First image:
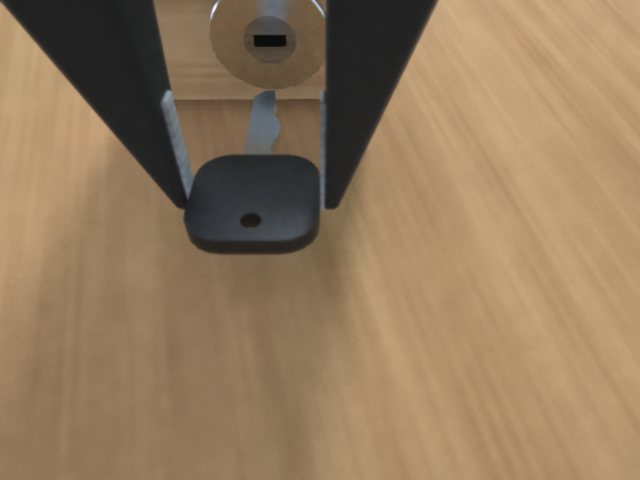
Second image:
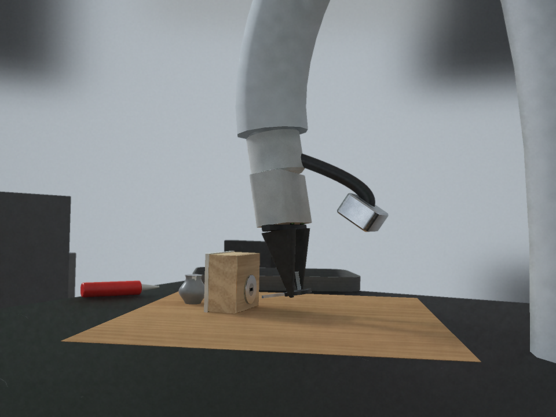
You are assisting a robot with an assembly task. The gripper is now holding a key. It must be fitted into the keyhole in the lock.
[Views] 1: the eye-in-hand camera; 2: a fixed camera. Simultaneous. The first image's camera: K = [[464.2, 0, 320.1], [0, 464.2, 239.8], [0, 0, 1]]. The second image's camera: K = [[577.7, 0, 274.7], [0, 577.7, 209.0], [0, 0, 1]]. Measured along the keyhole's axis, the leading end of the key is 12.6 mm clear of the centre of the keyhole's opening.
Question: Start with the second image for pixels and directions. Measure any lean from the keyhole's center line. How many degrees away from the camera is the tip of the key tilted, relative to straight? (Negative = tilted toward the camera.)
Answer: 2°

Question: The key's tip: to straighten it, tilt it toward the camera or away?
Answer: Toward, by 2°.
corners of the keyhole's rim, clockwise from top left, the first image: [253, 34], [285, 34], [286, 46], [254, 46]
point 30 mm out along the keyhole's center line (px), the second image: [277, 291]
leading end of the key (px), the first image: [270, 95]
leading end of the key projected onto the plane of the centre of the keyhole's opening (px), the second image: [251, 296]
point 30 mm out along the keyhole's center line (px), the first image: [263, 120]
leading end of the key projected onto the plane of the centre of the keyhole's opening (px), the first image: [273, 64]

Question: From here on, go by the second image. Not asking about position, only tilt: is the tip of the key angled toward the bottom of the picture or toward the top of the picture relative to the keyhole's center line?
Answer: down

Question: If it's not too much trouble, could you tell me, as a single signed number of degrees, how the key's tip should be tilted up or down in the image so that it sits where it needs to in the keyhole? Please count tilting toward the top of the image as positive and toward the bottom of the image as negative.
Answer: +10°
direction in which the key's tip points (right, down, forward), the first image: [0.00, -0.73, 0.69]
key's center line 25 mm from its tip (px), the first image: [262, 152]
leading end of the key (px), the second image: [262, 296]

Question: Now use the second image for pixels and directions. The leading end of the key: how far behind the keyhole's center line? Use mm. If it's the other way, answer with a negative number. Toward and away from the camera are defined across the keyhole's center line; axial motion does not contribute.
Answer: 1.2

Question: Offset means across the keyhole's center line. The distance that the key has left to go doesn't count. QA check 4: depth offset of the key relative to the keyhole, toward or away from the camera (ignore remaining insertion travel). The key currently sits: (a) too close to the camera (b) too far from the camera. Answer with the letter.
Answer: b
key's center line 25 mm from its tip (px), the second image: [283, 294]
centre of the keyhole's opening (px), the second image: [251, 289]
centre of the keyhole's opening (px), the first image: [270, 40]

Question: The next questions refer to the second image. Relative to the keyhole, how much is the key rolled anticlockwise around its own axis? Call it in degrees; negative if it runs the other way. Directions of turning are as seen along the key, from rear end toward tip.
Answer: 0

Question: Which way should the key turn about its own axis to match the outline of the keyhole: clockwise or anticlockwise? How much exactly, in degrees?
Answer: 0°
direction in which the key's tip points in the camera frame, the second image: [-0.93, 0.16, 0.34]

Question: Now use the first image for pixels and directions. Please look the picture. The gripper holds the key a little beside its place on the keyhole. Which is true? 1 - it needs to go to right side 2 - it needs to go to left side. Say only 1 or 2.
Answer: 2

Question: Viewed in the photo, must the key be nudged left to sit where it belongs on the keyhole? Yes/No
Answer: Yes

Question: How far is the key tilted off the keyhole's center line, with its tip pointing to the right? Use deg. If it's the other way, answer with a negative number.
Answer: 2

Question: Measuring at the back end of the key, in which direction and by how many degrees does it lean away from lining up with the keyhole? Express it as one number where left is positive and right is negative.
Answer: +2°
